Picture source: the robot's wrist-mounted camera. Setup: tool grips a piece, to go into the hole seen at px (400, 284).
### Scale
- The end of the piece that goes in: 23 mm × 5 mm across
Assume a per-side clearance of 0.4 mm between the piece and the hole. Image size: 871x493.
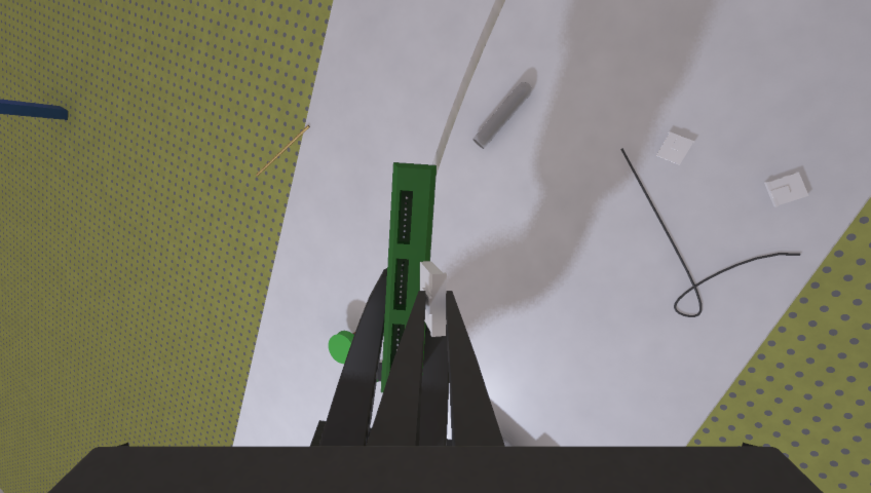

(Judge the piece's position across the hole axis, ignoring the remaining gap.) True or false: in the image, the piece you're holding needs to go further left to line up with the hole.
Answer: True
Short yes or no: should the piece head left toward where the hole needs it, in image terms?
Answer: Yes
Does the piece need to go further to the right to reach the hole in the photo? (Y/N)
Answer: N
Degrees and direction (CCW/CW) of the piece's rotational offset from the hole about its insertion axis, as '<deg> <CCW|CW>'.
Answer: 4 CCW
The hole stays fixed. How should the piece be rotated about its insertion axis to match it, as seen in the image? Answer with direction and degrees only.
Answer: clockwise 4 degrees
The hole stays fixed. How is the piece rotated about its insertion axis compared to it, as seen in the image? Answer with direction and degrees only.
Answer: counterclockwise 4 degrees
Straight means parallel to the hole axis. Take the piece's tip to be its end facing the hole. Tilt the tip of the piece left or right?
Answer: Right
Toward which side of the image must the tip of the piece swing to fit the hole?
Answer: Right
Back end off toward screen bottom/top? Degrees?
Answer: Toward screen bottom, 4°
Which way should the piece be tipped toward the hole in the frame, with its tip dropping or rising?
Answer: dropping
